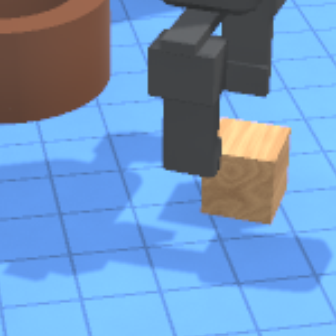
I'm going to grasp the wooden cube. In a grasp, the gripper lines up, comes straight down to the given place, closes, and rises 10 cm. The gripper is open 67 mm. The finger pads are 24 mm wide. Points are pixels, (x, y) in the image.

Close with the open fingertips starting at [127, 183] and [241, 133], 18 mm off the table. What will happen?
It slips out as the fingers close.
